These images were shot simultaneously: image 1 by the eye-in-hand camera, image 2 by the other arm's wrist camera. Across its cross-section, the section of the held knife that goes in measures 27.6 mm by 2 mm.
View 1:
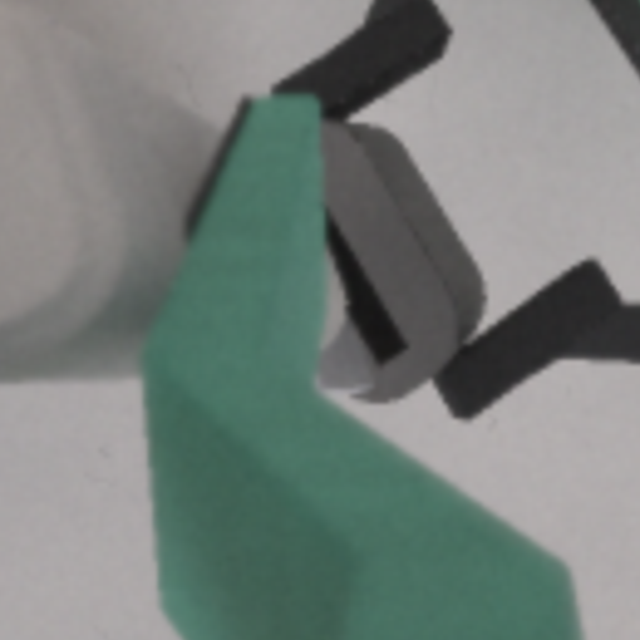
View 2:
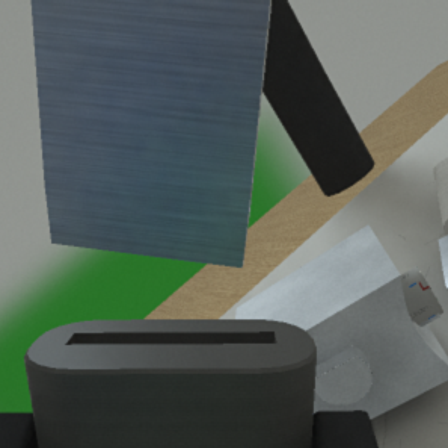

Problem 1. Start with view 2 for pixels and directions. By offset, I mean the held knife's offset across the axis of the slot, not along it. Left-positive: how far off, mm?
3 mm
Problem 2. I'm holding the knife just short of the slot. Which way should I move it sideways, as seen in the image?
Right.
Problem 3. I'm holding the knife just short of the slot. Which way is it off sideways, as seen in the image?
Left.
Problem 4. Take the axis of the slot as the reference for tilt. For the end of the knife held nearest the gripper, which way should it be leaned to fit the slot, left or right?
left
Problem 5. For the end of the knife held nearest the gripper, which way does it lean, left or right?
right
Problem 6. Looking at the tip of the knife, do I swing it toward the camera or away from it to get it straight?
Toward
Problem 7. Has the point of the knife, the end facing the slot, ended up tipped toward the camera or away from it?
Away from it
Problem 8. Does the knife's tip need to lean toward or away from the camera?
It needs to lean toward the camera.
